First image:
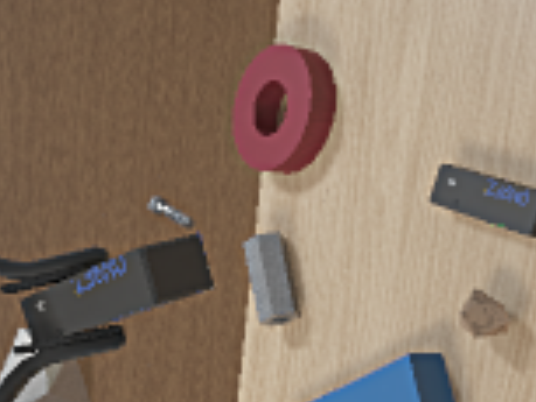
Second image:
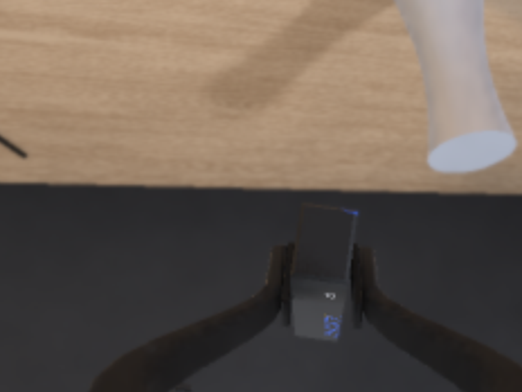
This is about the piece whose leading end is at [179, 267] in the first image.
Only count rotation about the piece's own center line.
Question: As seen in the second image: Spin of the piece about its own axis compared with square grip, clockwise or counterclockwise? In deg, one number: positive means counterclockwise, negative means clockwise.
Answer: -6.8
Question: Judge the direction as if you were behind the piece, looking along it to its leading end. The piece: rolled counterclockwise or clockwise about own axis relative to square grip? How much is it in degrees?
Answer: clockwise, 6.8°
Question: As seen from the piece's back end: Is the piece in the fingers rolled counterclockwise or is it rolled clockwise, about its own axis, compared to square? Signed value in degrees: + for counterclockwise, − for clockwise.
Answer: -6.8
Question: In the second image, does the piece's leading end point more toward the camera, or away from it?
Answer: away
